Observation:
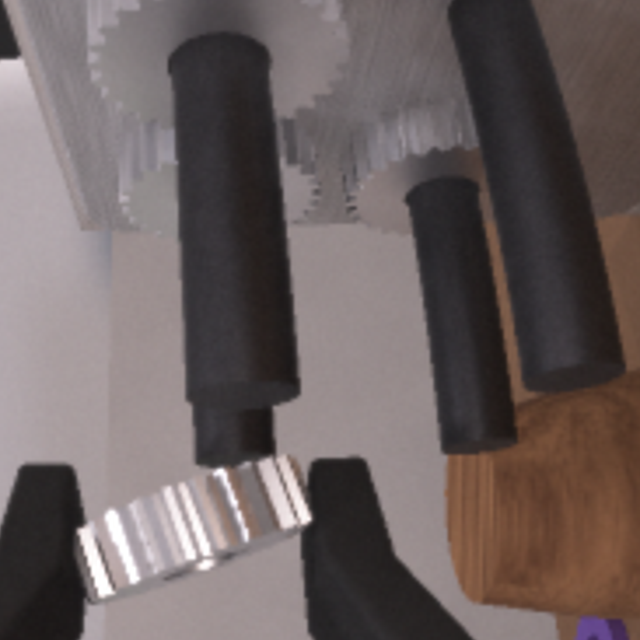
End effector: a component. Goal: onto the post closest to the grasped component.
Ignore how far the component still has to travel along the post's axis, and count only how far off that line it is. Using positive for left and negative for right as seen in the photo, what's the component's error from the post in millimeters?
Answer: +8.6 mm
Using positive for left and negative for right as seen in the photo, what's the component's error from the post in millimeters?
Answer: +8.6 mm
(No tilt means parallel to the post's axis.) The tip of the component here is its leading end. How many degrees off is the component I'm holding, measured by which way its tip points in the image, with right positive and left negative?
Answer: -18°
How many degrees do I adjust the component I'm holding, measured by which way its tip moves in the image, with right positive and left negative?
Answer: 18°
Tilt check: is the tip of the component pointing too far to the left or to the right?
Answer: left
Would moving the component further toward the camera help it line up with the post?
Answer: No
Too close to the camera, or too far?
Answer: Too close.
